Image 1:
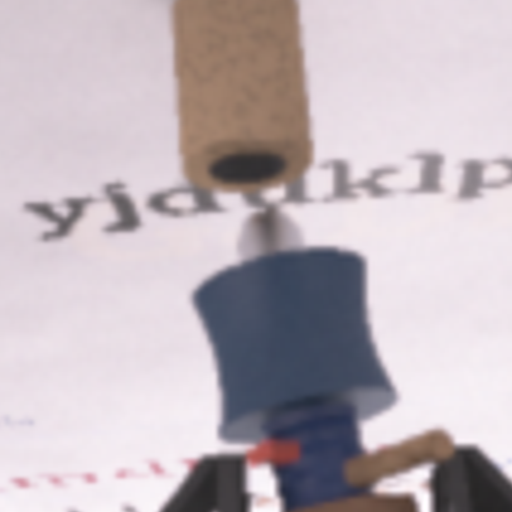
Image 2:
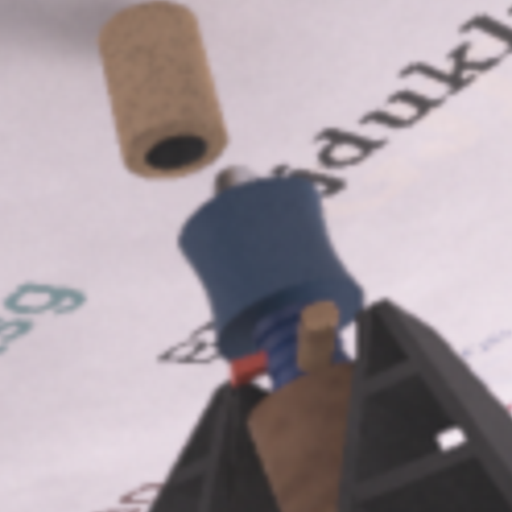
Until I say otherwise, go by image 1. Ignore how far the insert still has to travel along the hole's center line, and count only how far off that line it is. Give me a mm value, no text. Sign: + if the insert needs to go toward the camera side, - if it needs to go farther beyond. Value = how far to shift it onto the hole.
7.1
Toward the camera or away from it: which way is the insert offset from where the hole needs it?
Away
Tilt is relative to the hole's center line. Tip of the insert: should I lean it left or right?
Right.
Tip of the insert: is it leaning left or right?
Left.
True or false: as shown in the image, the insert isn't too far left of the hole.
True
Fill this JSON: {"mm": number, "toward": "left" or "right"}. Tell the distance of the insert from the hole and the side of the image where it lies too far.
{"mm": 1.2, "toward": "right"}
